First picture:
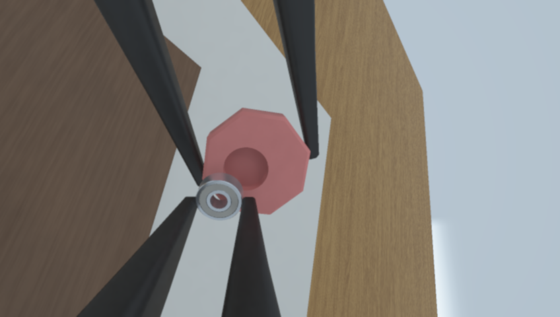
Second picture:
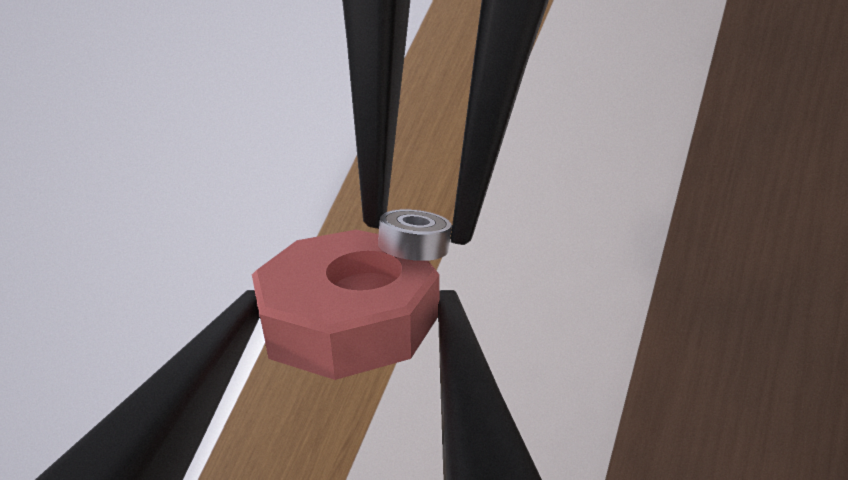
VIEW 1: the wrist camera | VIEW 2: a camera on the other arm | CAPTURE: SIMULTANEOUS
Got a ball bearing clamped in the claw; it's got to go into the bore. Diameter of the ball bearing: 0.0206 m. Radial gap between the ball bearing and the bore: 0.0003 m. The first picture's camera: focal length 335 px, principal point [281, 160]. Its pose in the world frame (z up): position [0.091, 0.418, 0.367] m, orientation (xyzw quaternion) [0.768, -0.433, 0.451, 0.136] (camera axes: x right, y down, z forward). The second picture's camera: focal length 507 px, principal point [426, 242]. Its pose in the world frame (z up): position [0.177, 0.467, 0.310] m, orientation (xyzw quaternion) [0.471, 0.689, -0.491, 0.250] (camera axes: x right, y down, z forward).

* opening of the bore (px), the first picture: [246, 169]
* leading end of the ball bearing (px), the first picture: [221, 192]
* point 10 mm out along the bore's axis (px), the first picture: [246, 175]
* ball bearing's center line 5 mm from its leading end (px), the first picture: [219, 198]
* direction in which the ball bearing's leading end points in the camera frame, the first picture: [-0.03, -0.40, 0.92]
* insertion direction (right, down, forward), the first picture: [-0.11, -0.25, 0.96]
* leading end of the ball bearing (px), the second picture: [413, 246]
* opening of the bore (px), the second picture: [364, 269]
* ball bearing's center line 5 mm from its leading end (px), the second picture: [415, 230]
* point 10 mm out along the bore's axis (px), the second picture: [362, 237]
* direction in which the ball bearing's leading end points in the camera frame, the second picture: [-0.11, 0.93, 0.36]
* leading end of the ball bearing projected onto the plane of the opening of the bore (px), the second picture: [413, 257]
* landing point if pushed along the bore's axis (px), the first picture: [221, 190]

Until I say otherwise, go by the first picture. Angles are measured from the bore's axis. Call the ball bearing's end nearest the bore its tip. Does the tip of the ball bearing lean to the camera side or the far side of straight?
It leans to the camera side, by 9°.

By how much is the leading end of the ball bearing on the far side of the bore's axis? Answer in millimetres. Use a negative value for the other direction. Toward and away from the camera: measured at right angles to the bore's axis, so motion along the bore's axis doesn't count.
11.2

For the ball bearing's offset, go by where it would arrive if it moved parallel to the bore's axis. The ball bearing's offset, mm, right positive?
-10.4 mm

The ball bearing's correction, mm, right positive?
10.4 mm

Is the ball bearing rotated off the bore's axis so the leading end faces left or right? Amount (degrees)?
right, 4 degrees

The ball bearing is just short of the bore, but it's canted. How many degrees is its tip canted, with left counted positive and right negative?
-4°

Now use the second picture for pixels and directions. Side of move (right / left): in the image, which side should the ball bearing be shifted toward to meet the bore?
Left

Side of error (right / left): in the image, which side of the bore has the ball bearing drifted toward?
Right

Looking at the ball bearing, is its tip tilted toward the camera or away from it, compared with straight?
toward

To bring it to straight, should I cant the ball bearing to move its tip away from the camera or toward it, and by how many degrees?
Tip away from the camera, 7°
